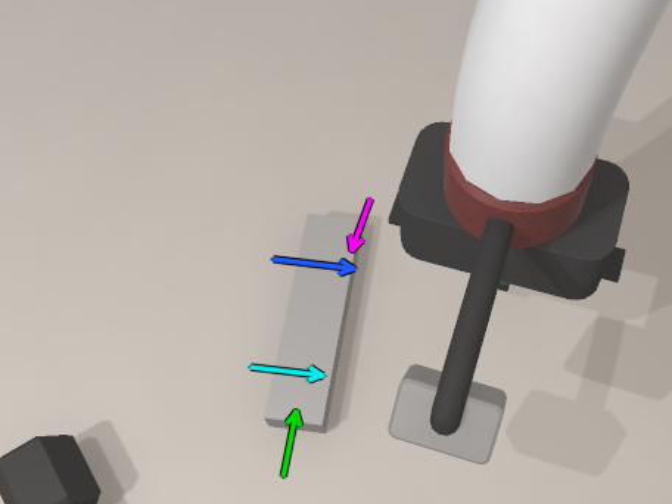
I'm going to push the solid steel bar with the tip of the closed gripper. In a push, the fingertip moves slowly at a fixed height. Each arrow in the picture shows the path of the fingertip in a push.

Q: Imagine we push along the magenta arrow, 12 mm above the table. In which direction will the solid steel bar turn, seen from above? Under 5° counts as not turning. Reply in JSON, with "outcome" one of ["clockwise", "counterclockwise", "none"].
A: {"outcome": "none"}
